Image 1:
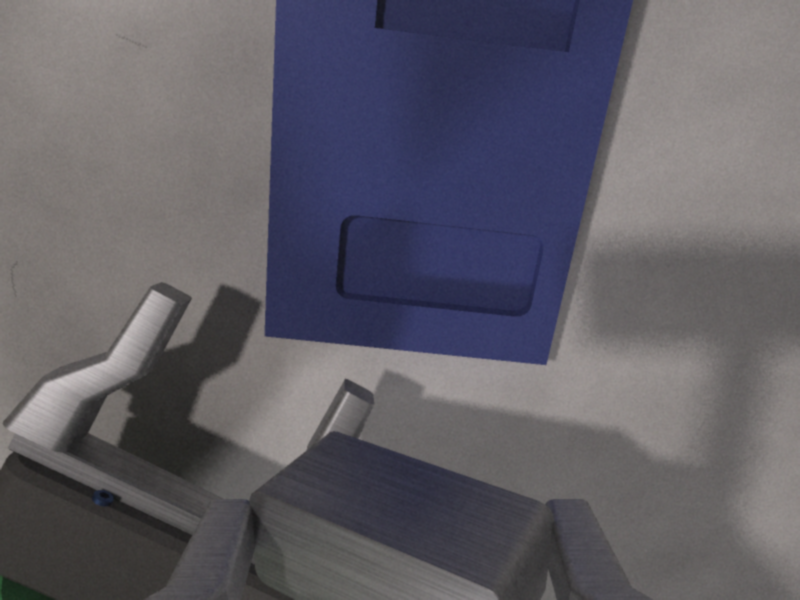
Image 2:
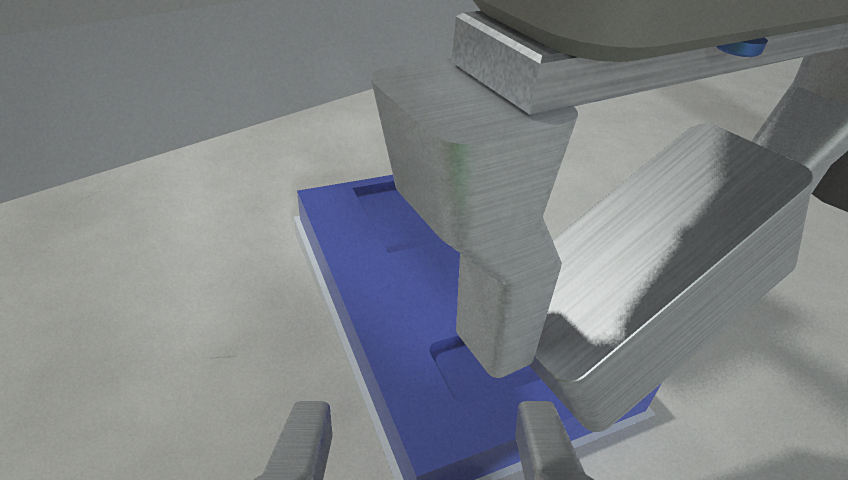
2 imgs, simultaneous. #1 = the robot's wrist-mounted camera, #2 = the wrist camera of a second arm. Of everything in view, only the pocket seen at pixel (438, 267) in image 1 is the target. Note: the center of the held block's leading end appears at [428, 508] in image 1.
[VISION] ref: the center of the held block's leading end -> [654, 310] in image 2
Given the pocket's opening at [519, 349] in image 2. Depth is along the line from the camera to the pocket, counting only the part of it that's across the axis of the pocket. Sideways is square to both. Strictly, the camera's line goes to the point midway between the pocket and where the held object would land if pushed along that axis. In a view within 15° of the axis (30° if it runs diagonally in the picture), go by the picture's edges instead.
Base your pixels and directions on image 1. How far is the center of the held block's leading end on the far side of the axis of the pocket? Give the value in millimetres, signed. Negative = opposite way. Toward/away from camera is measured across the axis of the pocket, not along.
+34.6
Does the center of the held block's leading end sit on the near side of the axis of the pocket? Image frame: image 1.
no
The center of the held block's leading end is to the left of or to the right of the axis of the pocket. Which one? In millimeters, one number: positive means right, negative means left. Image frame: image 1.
-8.1
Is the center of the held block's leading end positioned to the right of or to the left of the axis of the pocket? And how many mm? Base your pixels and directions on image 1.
left, 8.1 mm
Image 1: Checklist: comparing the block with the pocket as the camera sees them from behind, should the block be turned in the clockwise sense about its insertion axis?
Yes
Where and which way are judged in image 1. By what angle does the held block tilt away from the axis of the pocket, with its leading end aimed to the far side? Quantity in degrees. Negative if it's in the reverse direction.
+7
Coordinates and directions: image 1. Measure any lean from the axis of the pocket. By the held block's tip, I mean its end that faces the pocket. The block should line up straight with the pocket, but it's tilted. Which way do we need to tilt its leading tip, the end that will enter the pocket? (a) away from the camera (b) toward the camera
b
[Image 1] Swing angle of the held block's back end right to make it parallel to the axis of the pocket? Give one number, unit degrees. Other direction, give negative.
+30
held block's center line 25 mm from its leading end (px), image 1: [365, 584]
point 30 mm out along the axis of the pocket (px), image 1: [445, 314]
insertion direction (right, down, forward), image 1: [0.00, -0.40, 0.91]
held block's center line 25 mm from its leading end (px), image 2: [641, 242]
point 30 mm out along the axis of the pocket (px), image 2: [538, 281]
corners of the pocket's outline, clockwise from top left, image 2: [425, 344], [567, 303], [611, 354], [458, 407]
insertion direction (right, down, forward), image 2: [-0.07, 0.77, 0.63]
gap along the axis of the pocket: 54.0 mm
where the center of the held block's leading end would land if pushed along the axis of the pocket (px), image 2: [586, 447]
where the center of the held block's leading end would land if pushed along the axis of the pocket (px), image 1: [420, 380]
